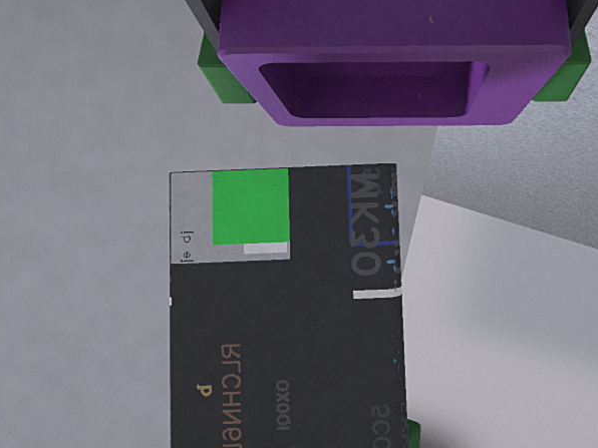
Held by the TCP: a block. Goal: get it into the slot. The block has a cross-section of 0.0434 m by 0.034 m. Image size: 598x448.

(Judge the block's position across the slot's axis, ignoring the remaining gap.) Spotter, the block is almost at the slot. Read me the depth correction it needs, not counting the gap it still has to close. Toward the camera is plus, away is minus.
+2 mm
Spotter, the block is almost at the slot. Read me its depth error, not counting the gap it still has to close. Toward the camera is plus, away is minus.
-2 mm
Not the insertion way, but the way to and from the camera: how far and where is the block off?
2 mm too far from the camera
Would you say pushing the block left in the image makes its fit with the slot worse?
Yes
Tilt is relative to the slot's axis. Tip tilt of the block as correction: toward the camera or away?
As correction, the tip should be tilted 8° away from the camera.
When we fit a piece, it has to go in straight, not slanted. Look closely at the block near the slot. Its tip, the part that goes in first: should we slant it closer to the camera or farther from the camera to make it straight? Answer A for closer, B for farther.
B
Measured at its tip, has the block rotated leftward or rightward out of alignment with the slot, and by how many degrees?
Leftward, 3°
